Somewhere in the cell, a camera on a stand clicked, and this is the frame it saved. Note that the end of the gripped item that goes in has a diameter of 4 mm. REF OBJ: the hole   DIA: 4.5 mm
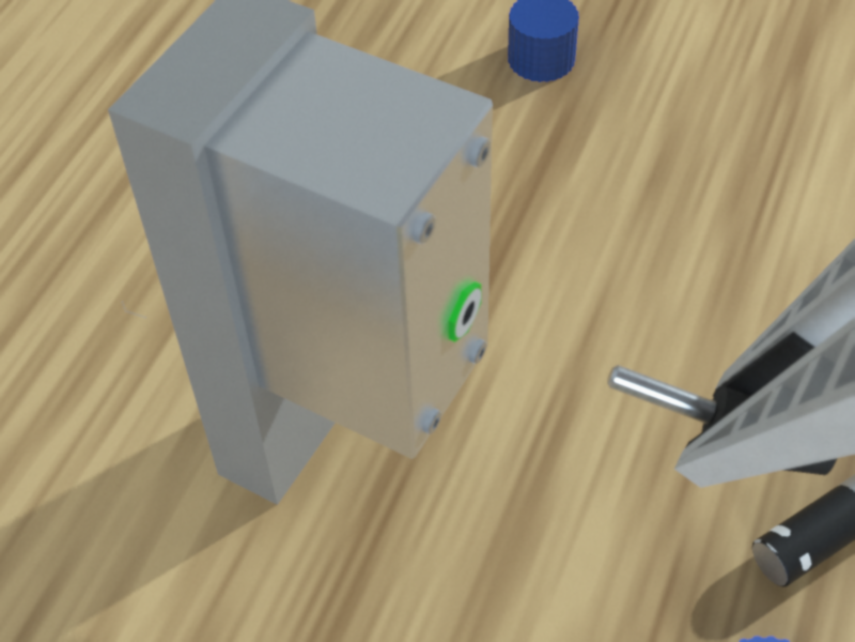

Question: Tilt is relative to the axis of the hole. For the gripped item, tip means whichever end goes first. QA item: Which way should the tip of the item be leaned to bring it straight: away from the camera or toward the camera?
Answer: The tip should be leaned 21° away from the camera.
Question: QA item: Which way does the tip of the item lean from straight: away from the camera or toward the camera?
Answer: The tip leans 21° toward the camera.
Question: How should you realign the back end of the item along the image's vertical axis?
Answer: Tilt it down
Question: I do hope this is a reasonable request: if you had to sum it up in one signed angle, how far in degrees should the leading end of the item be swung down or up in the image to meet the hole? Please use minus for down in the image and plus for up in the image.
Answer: +3°
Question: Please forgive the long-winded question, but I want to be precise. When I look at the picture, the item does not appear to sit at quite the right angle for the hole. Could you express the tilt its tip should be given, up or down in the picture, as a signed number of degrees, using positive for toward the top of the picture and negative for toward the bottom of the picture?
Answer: +3°
